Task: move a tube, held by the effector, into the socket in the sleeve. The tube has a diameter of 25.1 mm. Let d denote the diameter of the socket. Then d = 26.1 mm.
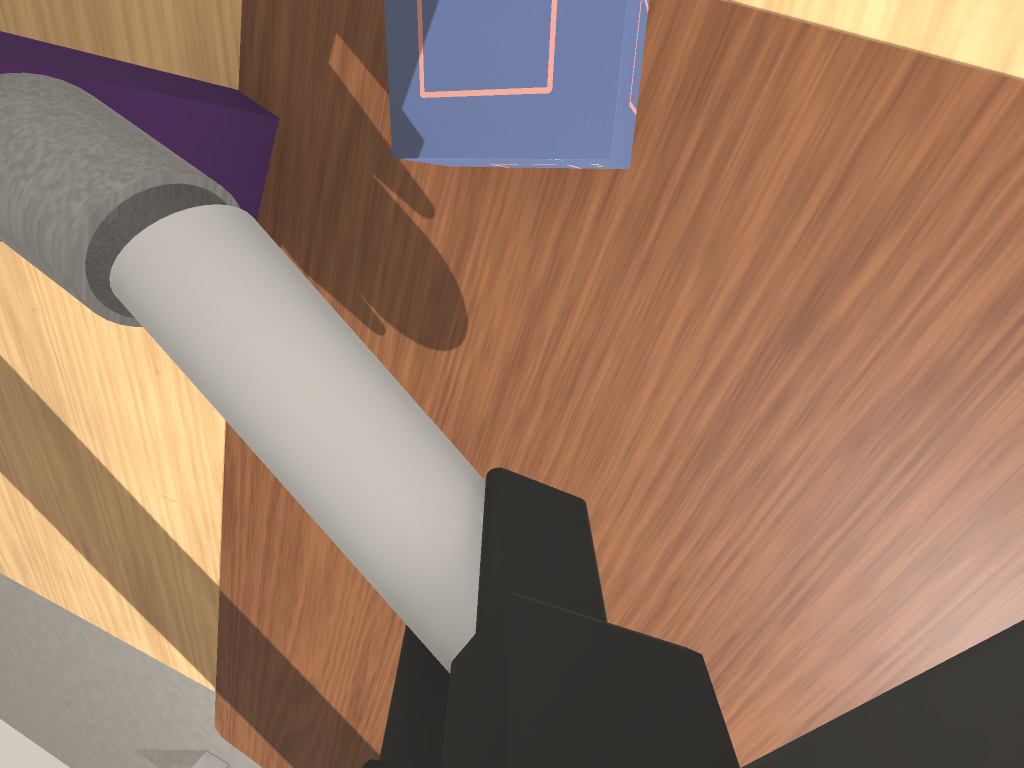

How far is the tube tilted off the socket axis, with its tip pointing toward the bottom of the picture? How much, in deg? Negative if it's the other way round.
-12

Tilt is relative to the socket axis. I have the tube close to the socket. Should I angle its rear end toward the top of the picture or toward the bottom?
Top

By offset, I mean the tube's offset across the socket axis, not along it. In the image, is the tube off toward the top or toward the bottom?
Top

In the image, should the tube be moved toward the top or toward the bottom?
Bottom

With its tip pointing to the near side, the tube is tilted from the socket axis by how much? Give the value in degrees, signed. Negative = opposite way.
+9

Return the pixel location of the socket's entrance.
(171, 255)

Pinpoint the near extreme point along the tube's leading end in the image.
(145, 228)

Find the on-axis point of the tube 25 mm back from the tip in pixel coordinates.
(288, 368)

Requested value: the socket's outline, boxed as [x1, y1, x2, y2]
[85, 184, 237, 318]

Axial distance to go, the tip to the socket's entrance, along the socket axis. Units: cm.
0.34 cm

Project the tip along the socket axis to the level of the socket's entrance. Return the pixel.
(177, 248)

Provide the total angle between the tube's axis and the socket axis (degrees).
15°
